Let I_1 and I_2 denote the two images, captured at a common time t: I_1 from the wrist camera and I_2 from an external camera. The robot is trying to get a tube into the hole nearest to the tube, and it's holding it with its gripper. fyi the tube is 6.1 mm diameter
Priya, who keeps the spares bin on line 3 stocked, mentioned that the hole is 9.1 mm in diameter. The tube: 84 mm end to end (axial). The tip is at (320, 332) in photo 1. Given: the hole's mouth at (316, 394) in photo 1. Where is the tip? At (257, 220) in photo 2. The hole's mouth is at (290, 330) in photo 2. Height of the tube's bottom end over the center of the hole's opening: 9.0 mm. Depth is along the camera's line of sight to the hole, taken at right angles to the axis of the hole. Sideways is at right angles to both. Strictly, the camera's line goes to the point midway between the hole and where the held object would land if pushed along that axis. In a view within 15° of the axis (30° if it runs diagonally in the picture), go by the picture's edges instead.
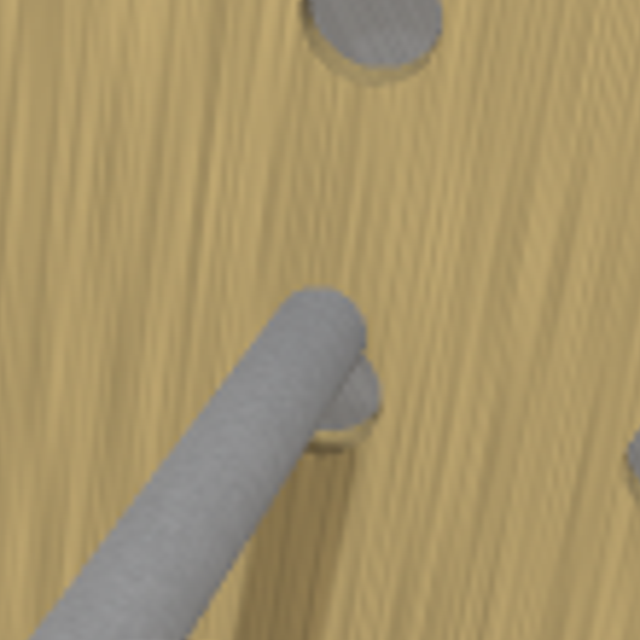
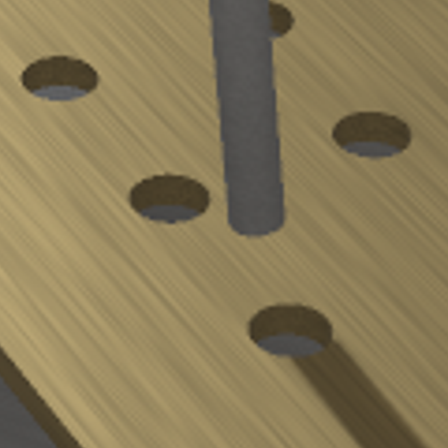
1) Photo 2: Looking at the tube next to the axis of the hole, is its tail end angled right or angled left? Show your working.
Tip at (257, 220)
20 mm back along its center line: (243, 63)
If it were straight, that would be at (263, 65)
The difference has a component of 20.0 px left
At about 9.7 px/mm, that's 20.0 / 9.7 = 2.1 mm
Its tail end leans asin(2.1 / 20) = 6° that way, so its tip points right
So: left
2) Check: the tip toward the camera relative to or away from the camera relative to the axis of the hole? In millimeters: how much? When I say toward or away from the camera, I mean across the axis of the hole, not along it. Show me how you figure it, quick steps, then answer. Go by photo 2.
Photo 2: tip at (257, 220), hole at (290, 330)
Photo 1: tip at (320, 332), hole at (316, 394)
Let g be the gap along the axis, d the offset away from photo 2's camera, and s the offset to the right in photo 2
s ≈ -4.1 mm
In photo 2 it looks 11.5 mm out along the axis: 0.78 g + 0.63 d = 11.5
In photo 1 it looks -3.8 mm out along the axis: 0.41 g - 0.84 d + 0.35 s = -3.8
Solving: g = 8.9 mm, d = 7.2 mm
So: away, 7.2 mm
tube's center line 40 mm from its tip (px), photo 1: (168, 556)
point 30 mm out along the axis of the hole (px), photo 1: (250, 591)
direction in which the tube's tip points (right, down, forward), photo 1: [0.10, -0.47, 0.88]
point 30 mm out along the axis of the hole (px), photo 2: (302, 99)
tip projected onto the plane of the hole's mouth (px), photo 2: (254, 286)
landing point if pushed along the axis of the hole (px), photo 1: (338, 283)
